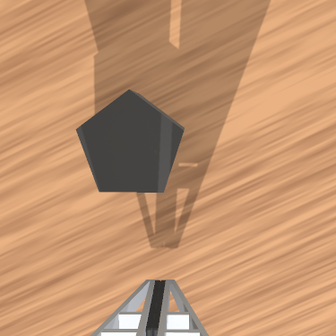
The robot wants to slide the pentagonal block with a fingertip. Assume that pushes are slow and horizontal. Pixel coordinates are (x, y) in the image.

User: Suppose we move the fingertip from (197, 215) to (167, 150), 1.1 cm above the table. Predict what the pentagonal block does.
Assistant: It slides, and turns counterclockwise by about 10° (seen from above).

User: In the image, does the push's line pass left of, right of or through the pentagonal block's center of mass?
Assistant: Right of it
